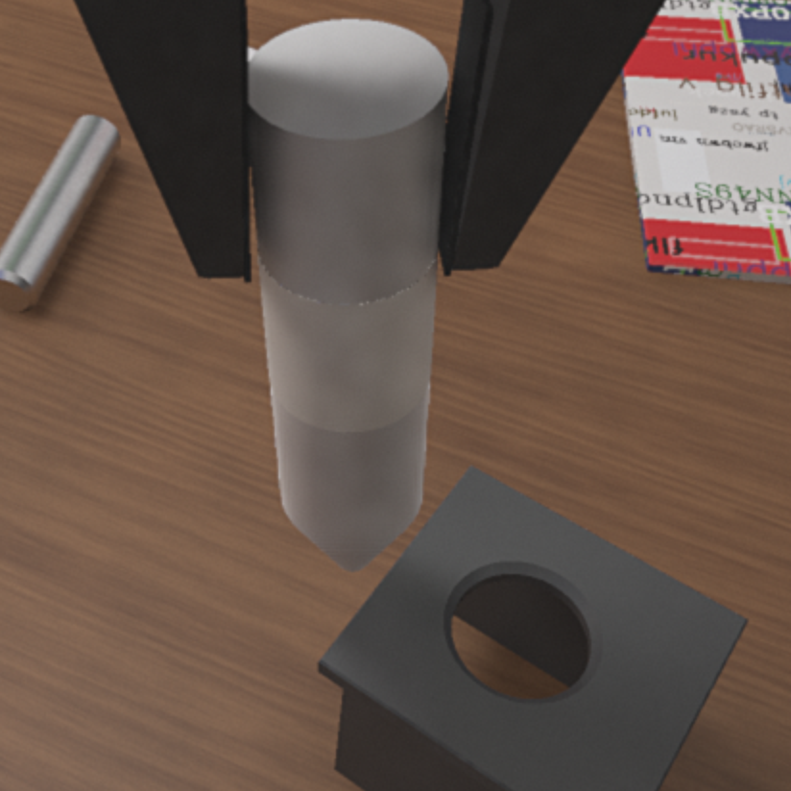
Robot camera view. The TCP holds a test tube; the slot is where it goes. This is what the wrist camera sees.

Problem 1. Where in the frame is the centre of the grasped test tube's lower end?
[352, 557]

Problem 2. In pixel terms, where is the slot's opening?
[522, 629]

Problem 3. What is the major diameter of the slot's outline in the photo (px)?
145 px

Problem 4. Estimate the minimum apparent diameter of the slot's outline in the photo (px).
120 px

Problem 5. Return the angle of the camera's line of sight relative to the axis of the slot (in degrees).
31°

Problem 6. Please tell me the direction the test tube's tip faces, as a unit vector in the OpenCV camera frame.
[0.08, 0.68, 0.73]

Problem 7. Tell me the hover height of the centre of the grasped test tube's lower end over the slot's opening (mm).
8 mm

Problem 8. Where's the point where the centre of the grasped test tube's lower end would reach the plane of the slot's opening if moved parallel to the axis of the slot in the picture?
[349, 585]

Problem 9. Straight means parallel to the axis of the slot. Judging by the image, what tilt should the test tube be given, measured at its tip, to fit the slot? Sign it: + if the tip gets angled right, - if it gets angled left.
-4°

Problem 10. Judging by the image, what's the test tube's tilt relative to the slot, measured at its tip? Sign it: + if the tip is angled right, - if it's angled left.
4°

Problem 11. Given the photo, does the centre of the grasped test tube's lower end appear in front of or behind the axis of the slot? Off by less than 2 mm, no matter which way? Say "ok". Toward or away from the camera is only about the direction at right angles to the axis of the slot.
ok

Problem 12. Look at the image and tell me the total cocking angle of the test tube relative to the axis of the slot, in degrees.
4°
